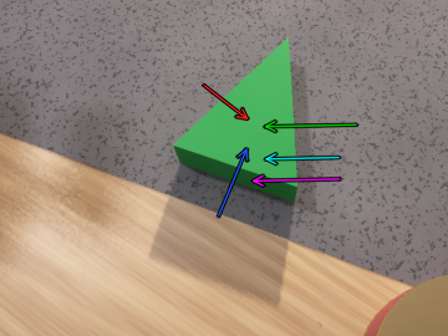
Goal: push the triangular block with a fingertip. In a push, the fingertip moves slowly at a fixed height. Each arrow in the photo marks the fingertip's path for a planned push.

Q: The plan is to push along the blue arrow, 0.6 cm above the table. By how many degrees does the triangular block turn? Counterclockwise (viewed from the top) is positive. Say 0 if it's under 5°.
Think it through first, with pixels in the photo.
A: The push goes from [218, 216] to [246, 149].
In the photo, it goes mostly up.
The center of mass is at [254, 128]. Projected to the push's height, it's at [254, 133].
The push's line passes through the center of mass.
Pushing up, through the center of mass, slides it with almost no turn.
Answer: 0
